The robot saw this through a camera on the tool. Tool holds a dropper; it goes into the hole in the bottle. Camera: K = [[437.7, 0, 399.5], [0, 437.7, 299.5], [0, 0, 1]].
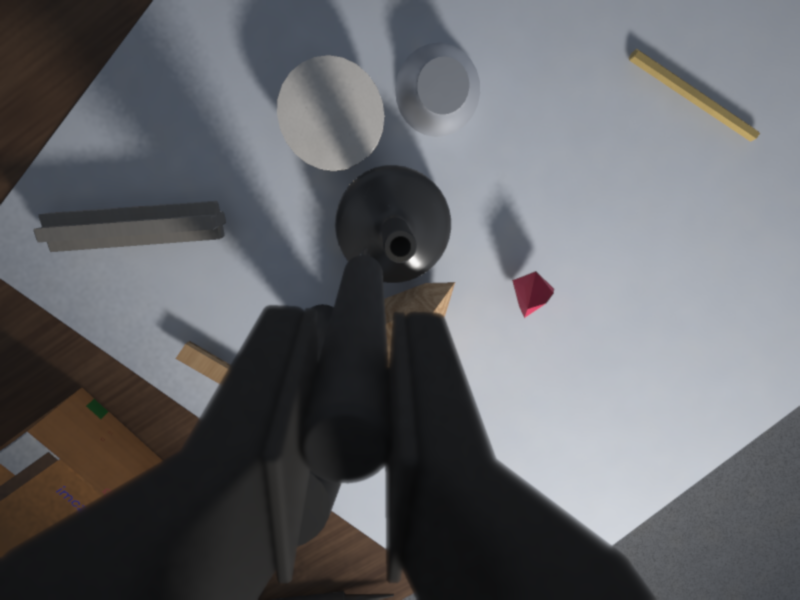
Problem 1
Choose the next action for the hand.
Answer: Shift the dropper 13 mm right. Then push it straight in.
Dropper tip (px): (365, 249)
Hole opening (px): (400, 246)
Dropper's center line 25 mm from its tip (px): (363, 266)
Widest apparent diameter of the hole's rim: 22 px
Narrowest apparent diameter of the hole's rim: 21 px
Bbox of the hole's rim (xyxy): [389, 235, 411, 257]
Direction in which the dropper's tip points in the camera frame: [-0.05, -0.31, 0.95]
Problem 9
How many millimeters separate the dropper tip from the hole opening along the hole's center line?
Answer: Can't tell exactly from nearly end-on: about 0 to 17 mm. A look from the side would settle it.
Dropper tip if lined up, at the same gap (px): (401, 250)
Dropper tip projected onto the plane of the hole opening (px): (365, 246)
